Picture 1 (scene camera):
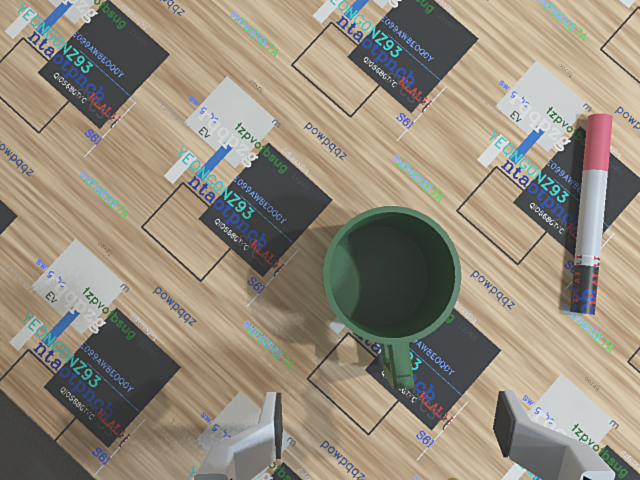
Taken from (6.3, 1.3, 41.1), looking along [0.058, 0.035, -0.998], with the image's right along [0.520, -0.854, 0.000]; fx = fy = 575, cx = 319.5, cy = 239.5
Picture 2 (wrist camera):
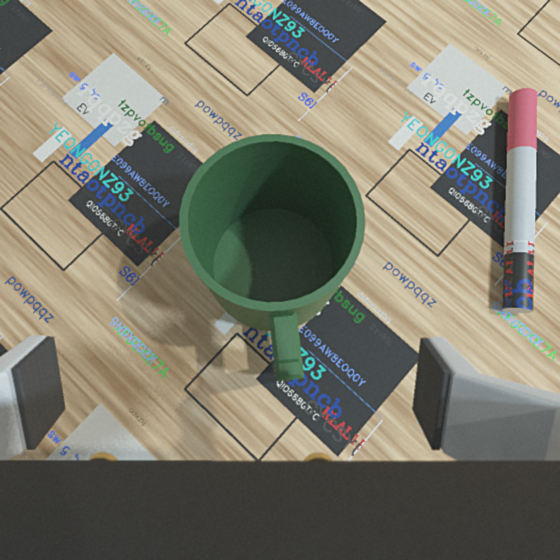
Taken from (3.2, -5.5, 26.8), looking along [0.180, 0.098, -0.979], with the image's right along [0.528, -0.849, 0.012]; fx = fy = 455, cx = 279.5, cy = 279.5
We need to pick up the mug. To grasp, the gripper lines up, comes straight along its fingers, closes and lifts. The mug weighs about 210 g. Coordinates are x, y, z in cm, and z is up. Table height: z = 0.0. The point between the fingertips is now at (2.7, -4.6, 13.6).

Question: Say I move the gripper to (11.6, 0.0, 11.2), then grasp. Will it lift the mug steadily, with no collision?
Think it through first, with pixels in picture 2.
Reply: Open fingertips: (137, 103) and (400, 105)
Their height above the table: 11.2 cm
Way in: clear.
Between the pads: nothing. They close 2.4 cm short of it.
Answer: No
